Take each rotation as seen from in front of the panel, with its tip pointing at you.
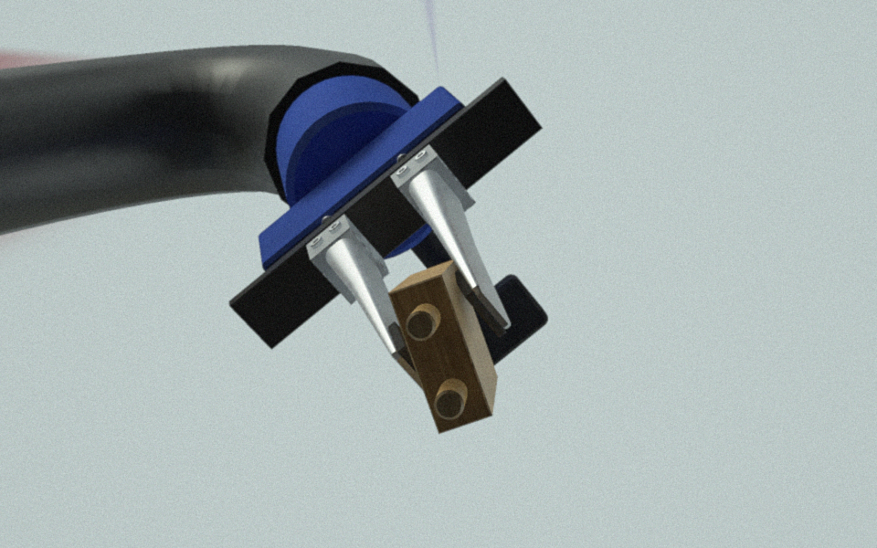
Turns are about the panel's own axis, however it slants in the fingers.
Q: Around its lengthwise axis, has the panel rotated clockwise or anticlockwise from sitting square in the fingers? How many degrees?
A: Clockwise, 19°

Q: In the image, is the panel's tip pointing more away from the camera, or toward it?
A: Toward

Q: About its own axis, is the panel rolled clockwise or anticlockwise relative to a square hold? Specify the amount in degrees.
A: Clockwise, 19°
